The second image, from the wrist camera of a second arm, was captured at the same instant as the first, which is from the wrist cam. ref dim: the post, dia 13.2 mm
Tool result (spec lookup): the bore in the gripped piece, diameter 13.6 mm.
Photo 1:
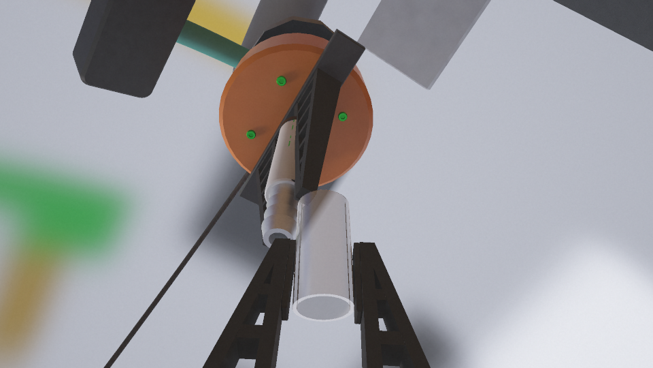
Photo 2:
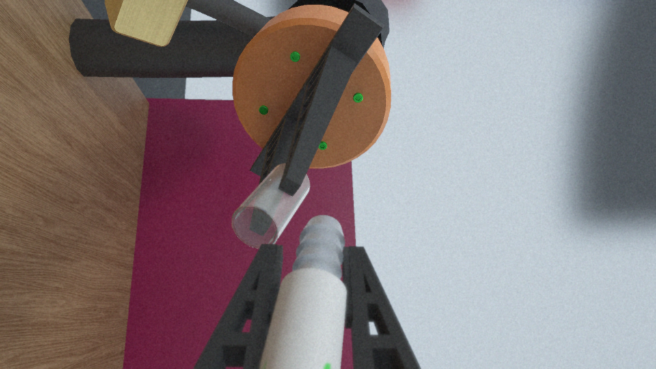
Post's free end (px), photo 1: [278, 239]
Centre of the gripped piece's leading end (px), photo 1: [323, 206]
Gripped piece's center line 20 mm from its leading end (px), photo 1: [323, 263]
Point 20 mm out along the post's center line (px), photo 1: [269, 287]
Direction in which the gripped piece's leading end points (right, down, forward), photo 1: [0.00, -0.74, 0.67]
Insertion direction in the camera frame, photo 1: [0.03, -0.59, 0.81]
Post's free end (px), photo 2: [324, 228]
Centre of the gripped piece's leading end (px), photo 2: [254, 227]
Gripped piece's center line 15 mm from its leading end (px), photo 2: [272, 204]
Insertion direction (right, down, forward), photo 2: [-0.11, 0.58, -0.81]
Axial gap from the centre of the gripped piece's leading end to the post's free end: 2 mm
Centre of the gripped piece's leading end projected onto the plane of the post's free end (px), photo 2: [253, 231]
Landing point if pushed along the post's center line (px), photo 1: [323, 202]
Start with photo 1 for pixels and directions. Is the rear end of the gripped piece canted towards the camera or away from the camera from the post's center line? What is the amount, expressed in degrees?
12° away
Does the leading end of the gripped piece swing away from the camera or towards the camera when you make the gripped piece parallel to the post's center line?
Away
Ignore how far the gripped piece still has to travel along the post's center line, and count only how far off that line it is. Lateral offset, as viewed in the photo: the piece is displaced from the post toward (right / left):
Right
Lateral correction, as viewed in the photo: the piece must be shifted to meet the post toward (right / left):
Left
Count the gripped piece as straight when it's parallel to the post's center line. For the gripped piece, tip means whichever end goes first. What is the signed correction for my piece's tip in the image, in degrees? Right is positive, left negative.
3°
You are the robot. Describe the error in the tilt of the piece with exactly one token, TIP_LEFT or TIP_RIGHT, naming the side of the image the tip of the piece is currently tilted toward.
TIP_LEFT
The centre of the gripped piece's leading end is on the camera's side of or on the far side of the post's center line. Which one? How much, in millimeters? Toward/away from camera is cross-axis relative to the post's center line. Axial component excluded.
18 mm to the camera's side
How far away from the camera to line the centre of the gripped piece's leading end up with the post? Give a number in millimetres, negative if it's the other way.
18
